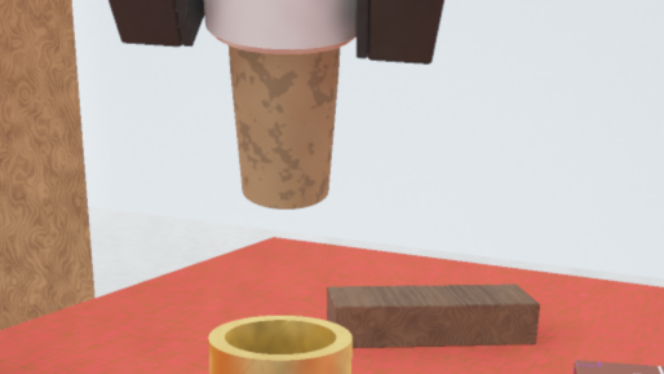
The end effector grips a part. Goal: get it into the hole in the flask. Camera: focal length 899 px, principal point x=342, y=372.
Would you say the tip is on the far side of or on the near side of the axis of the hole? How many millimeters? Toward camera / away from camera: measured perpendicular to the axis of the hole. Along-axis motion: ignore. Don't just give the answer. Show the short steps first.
Tip at x=285, y=189, hole at x=280, y=336
Gap along the axis ≈ 19.8 mm
Pushed straight in, it lands at x=285, y=306
Its miss has a component of 30.0 px to the far side
Scale that way ≈ 1.8 px/mm
Offset = 30.0 / 1.8 = 16.7 mm
Final answer: Far side, 16.7 mm
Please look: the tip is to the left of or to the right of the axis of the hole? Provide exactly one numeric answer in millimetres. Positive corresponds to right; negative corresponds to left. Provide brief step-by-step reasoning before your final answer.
Tip at x=285, y=189, hole at x=280, y=336
Gap along the axis ≈ 19.8 mm
Pushed straight in, it lands at x=285, y=306
Its miss has a component of 5.2 px right
Scale that way ≈ 6.13 px/mm
Offset = 5.2 / 6.13 = 0.8 mm
Final answer: 0.8
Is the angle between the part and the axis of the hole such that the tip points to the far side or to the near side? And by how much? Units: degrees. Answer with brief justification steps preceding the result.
If it were straight, the part would be seen about 81° from end-on
It's seen about 64° from end-on
Its upper end leans 81 - 64 = 17° to the near side, so its tip points to the far side
Final answer: Far side, 17 deg
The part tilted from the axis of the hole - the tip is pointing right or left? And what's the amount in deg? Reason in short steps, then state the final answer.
Tip at x=285, y=189
20 mm back along its center line: x=284, y=67
If it were straight, that would be at x=285, y=60
The difference has a component of 0.8 px left
At about 6.51 px/mm, that's 0.8 / 6.51 = 0.1 mm
Its upper end leans asin(0.1 / 20) = 0° that way
Final answer: 0 deg
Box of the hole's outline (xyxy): [224, 319, 336, 354]
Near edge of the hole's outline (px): x=280, y=354
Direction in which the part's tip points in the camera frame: [-0.03, 0.80, 0.60]
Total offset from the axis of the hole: 16.6 mm
